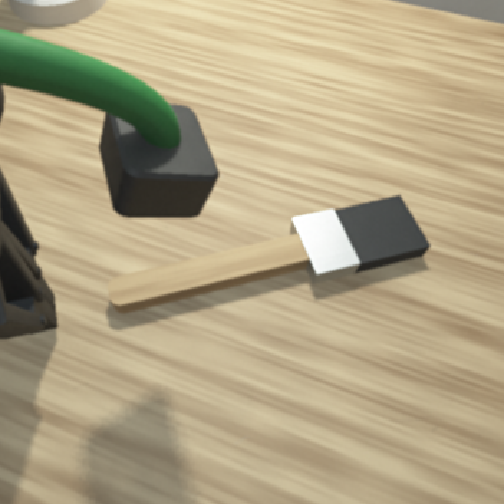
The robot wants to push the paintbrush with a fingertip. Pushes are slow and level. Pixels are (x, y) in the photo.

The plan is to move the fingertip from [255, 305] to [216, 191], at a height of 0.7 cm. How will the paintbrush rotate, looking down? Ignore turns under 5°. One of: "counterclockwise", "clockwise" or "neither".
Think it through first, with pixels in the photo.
In the photo, it goes mostly up.
The center of mass is at [293, 253].
The push's line passes left of the center of mass.
Pushing up, left of the center of mass, turns it clockwise.
Answer: clockwise
